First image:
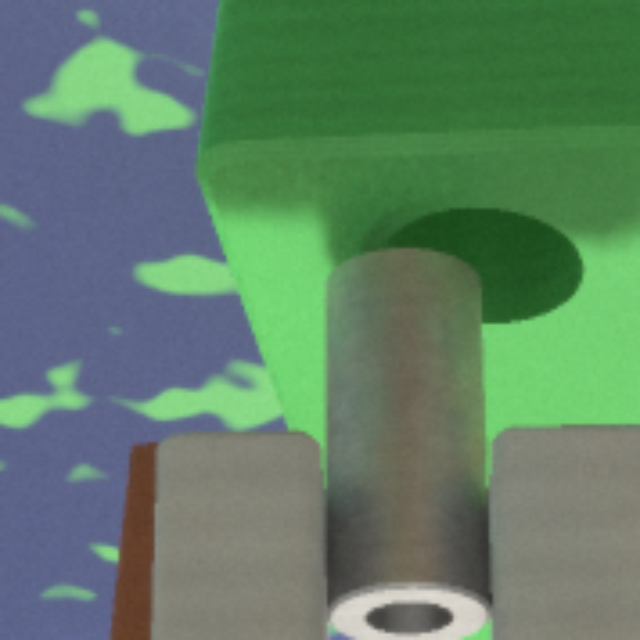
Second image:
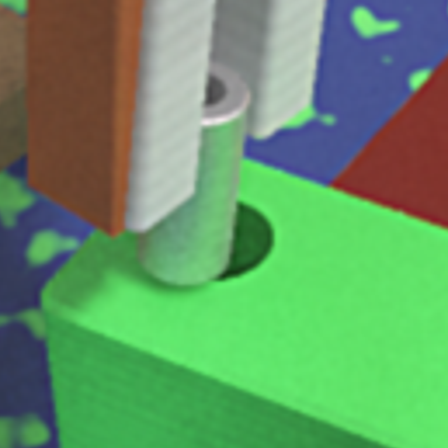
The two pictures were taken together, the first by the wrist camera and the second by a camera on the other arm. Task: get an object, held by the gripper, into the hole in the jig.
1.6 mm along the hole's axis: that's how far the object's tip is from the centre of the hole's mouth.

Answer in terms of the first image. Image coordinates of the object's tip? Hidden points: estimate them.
(402, 286)
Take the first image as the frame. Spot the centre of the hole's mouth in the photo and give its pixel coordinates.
(482, 267)
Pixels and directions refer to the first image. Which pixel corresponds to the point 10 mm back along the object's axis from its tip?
(406, 460)
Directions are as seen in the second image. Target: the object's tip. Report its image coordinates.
(183, 251)
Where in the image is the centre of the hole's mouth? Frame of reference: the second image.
(214, 239)
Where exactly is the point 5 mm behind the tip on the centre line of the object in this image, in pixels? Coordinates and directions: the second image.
(187, 209)
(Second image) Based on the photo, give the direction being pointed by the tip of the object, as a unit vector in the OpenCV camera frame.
[-0.12, 0.76, 0.64]
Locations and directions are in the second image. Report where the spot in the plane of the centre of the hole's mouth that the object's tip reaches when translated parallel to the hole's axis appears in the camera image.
(184, 264)
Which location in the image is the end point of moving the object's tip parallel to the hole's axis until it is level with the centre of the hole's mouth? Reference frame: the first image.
(405, 261)
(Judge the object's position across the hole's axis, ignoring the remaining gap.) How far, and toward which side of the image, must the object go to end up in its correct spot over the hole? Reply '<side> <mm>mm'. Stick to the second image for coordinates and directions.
right 2.8mm
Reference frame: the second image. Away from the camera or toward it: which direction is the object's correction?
Away from the camera.
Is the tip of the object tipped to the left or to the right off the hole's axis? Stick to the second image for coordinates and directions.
left
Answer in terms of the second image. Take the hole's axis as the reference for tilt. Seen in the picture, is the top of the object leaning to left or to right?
right
